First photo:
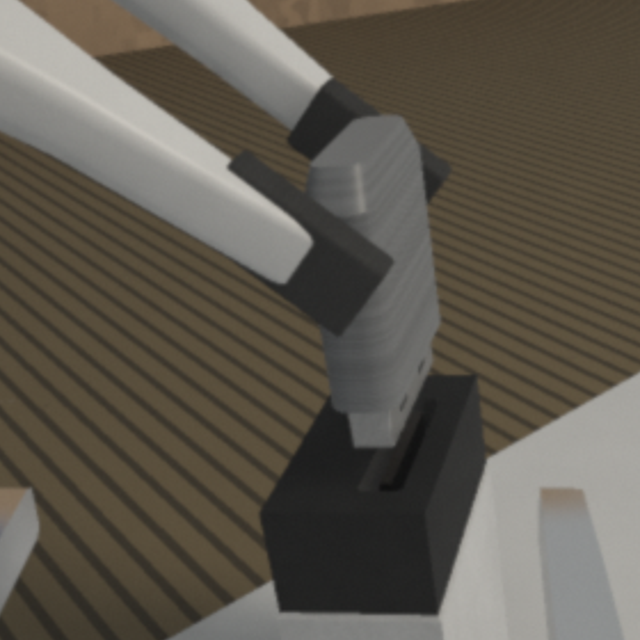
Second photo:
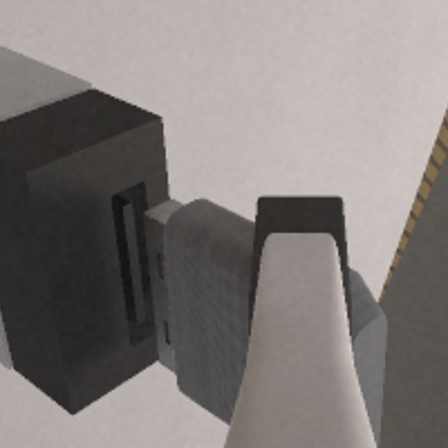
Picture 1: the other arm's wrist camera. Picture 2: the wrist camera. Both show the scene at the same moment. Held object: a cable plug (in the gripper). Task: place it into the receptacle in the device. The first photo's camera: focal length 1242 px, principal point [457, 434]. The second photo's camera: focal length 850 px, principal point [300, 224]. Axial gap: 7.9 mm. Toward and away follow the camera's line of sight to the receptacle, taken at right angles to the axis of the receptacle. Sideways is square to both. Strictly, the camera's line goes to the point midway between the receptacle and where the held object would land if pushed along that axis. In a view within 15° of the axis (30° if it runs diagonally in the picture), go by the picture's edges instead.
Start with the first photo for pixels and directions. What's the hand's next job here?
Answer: It's lined up and straight, so guide it straight in.

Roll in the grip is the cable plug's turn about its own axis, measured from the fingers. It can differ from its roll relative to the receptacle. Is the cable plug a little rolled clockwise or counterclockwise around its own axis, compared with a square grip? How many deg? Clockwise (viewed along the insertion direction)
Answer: 0°

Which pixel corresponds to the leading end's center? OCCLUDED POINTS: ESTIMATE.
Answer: [395, 402]

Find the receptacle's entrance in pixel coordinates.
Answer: [401, 441]

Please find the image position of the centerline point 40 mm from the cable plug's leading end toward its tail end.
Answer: [363, 177]

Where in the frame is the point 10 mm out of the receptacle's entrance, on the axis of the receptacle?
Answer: [394, 391]

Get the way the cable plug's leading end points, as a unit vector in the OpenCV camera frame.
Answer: [0.10, 0.88, 0.46]

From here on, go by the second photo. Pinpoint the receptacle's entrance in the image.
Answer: [137, 267]

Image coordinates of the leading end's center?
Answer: [165, 283]

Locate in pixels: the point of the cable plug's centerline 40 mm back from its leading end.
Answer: [335, 383]

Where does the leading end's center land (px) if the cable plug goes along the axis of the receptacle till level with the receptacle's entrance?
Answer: [137, 267]

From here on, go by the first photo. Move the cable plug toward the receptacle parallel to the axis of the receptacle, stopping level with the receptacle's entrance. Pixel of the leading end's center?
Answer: [401, 441]
